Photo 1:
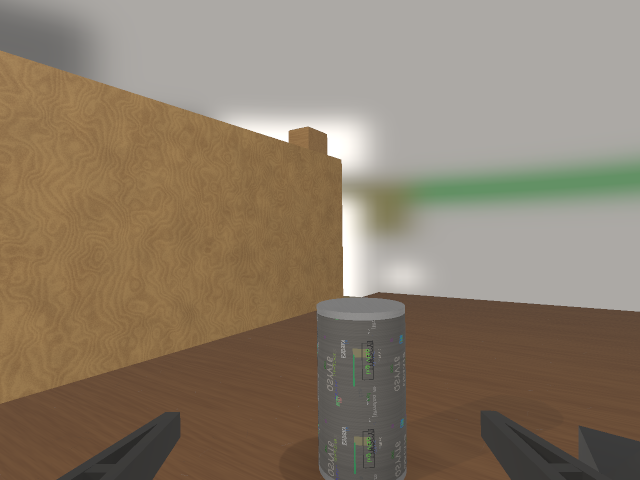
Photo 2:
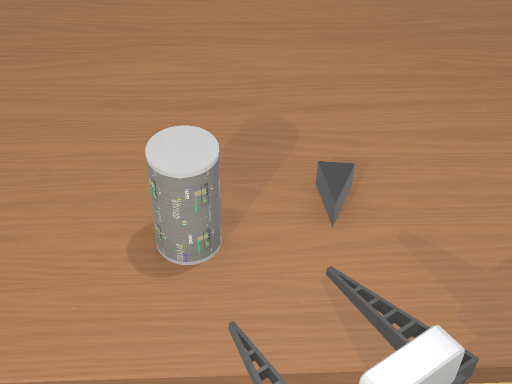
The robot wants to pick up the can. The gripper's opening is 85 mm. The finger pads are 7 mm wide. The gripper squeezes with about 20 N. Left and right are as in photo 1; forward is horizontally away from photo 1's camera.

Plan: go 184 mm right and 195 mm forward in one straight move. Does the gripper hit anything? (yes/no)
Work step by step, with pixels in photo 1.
Path of the gripper's tip: (329, 423) to (556, 301)
Height above the table: 120 mm to 120 mm
Nothing is in the way.
Answer: no
